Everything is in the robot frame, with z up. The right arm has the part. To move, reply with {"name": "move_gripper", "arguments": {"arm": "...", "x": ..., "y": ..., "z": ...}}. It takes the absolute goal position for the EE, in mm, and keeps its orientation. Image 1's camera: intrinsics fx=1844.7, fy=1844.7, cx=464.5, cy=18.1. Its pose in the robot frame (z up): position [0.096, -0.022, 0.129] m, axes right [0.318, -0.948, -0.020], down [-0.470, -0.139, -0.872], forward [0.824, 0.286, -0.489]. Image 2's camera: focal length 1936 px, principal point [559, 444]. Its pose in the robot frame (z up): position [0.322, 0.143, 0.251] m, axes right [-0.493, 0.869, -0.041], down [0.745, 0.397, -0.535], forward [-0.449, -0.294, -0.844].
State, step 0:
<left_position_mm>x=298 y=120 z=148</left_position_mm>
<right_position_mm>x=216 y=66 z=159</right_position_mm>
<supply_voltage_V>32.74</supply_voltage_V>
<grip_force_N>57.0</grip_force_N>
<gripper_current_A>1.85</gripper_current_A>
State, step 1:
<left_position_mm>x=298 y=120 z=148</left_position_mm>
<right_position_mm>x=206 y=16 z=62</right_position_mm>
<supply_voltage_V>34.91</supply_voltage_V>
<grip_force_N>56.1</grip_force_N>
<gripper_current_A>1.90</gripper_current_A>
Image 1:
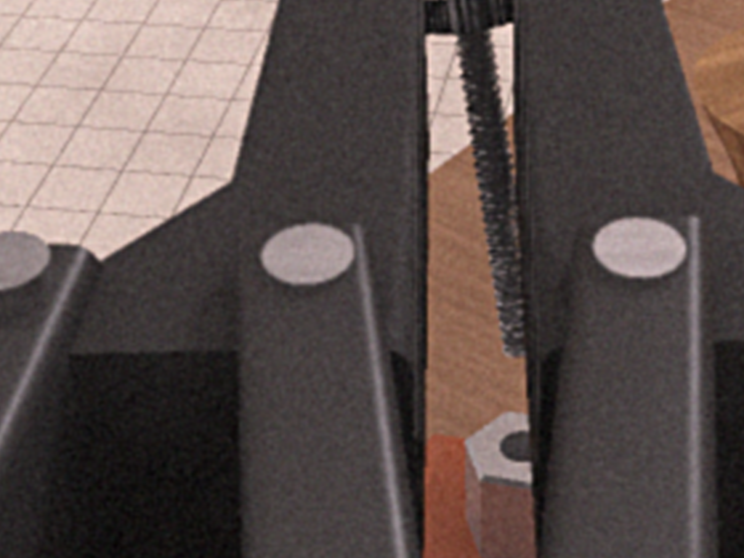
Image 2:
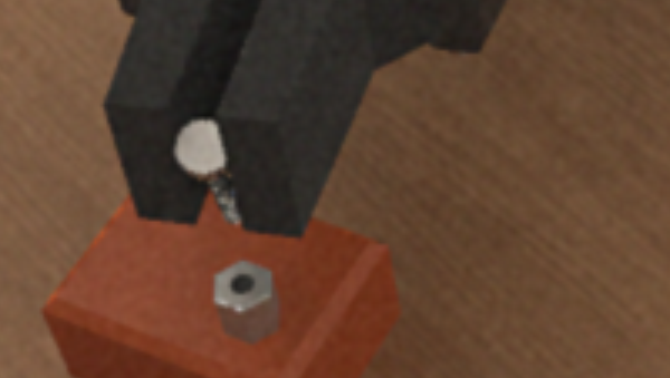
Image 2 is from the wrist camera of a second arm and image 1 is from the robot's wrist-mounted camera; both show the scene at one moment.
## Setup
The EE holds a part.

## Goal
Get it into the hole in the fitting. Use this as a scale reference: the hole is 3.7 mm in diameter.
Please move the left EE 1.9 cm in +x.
{"name": "move_gripper", "arguments": {"arm": "left", "x": 317, "y": 120, "z": 148}}
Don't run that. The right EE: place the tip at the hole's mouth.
{"name": "move_gripper", "arguments": {"arm": "right", "x": 209, "y": 17, "z": 50}}
